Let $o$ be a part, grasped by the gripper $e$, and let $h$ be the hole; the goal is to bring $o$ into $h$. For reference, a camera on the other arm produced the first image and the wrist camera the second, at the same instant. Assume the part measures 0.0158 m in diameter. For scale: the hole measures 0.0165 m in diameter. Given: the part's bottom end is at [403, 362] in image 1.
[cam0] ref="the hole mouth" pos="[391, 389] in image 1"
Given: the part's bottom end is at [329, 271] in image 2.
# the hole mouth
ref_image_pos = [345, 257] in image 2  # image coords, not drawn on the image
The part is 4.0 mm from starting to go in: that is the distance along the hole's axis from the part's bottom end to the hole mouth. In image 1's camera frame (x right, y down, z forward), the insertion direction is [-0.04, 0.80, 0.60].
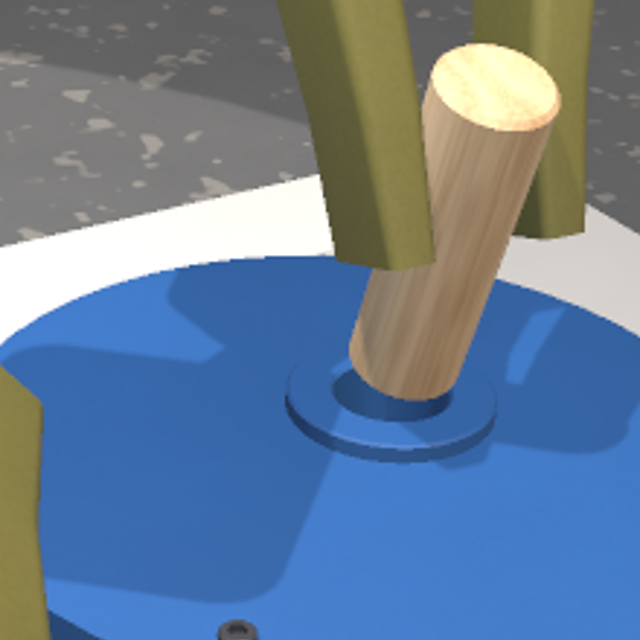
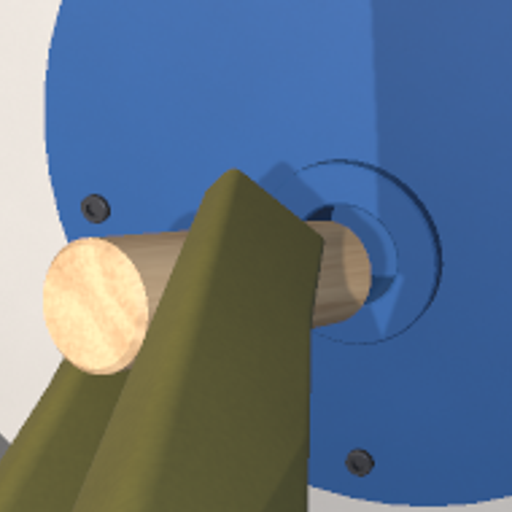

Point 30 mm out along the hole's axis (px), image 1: [411, 190]
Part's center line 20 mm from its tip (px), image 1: [439, 256]
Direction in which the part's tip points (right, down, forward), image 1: [-0.18, 0.59, 0.79]
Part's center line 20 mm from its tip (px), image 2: [245, 284]
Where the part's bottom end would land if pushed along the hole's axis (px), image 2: [339, 263]
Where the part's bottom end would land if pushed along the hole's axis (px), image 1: [400, 387]
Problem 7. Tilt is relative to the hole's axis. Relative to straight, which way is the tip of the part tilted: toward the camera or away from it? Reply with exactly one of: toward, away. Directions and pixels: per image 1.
away
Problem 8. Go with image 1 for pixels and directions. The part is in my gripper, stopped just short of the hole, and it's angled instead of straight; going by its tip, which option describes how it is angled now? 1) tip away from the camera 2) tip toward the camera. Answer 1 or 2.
1
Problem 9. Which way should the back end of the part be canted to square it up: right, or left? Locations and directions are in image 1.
It should be canted left.
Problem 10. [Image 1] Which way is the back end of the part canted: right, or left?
It's canted right.
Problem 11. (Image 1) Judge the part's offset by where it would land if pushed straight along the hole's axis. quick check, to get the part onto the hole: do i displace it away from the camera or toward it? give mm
toward the camera, 0.9 mm
